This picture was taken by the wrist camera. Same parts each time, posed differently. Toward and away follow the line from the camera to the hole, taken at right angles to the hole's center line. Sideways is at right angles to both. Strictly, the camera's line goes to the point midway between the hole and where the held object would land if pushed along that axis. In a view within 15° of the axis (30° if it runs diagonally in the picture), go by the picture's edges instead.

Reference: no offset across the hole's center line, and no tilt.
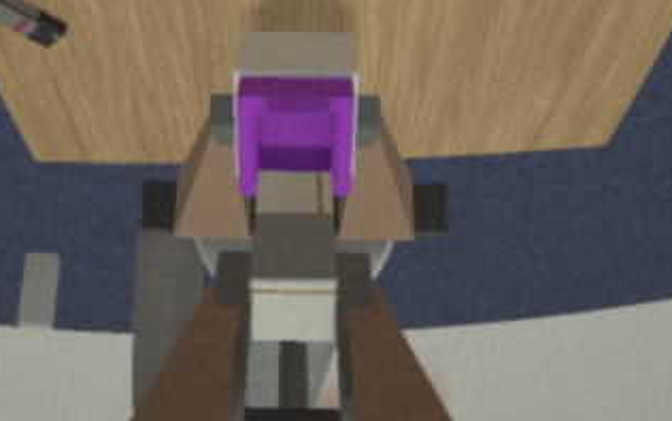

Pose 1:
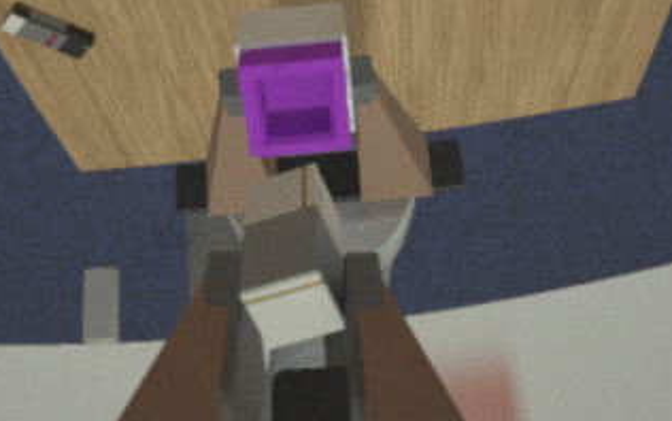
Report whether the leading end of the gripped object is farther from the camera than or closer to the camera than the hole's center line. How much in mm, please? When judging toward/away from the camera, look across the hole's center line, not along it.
Closer, 1.0 mm

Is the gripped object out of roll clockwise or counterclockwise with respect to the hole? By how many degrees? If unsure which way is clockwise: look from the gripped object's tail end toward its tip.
Counterclockwise, 16°
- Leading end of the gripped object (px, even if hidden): (294, 199)
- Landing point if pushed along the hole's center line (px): (295, 105)

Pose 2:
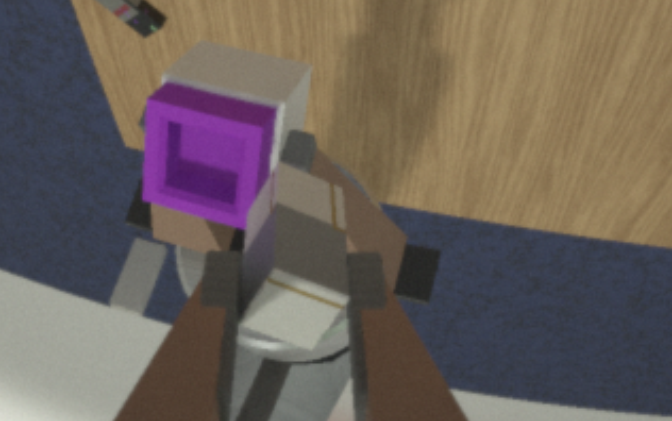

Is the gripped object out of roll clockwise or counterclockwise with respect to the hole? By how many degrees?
Clockwise, 20°
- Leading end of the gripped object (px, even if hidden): (294, 199)
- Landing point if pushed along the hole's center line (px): (300, 188)

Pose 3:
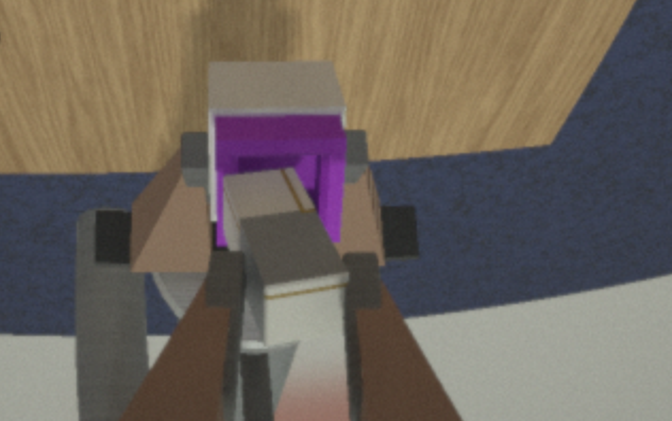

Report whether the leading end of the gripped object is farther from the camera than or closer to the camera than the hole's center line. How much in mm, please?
Closer, 0.6 mm

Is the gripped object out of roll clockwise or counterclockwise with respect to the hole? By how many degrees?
0°
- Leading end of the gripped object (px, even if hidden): (257, 200)
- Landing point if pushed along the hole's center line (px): (257, 194)

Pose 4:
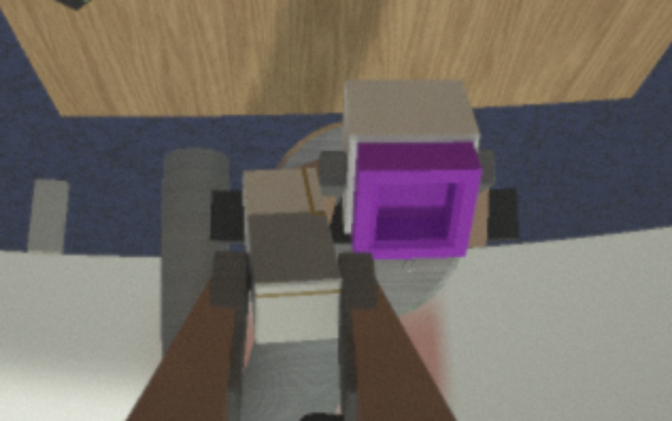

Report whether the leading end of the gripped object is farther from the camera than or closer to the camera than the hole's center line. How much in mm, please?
Closer, 15.2 mm

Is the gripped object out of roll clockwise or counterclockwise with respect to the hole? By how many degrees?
Clockwise, 1°
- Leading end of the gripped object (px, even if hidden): (279, 197)
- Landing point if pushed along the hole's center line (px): (279, 177)

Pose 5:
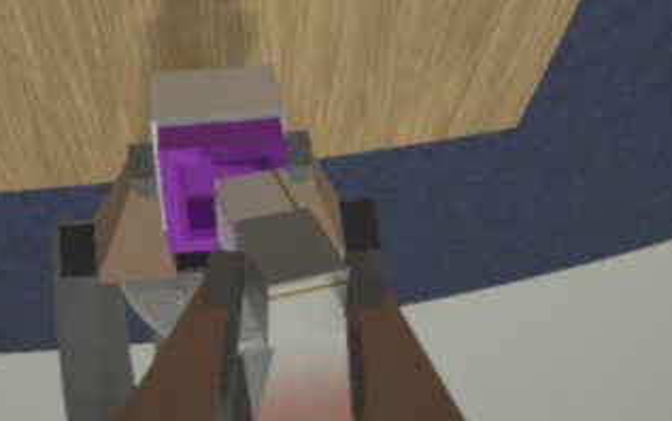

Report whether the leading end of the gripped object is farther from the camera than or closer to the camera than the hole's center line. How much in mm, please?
Closer, 2.1 mm

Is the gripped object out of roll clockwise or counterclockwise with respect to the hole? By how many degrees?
Clockwise, 2°
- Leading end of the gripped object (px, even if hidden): (249, 202)
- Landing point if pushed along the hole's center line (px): (247, 188)

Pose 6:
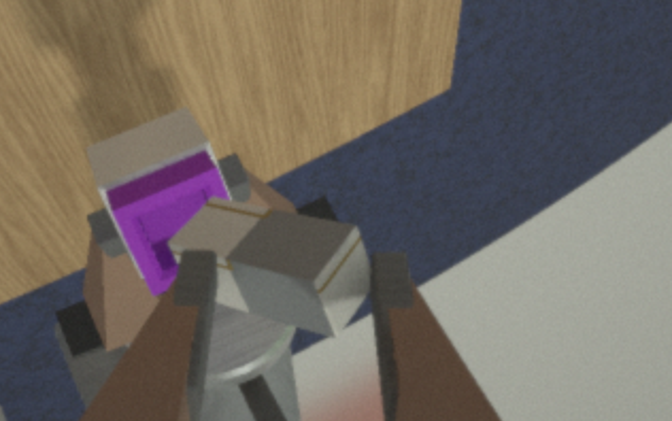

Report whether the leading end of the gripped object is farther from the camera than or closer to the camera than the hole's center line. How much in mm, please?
Closer, 13.7 mm

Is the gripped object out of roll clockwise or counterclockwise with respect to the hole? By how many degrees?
Counterclockwise, 2°
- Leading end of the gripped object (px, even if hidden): (201, 245)
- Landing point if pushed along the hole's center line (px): (172, 186)

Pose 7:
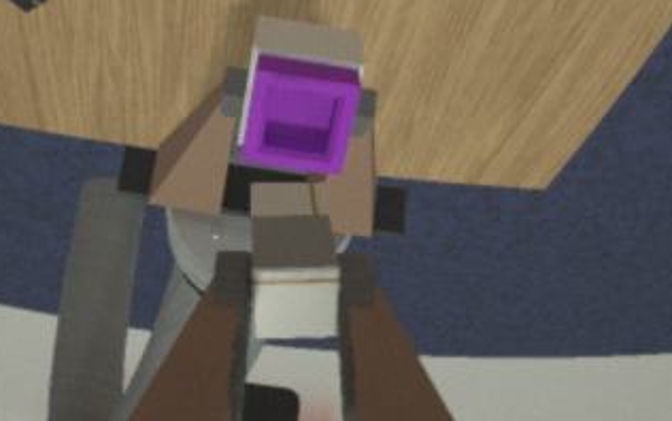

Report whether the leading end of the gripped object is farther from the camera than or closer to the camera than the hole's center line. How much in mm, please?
Closer, 0.5 mm

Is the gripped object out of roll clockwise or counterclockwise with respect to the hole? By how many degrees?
Counterclockwise, 10°
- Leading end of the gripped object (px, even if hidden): (286, 213)
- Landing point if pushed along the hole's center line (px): (288, 123)
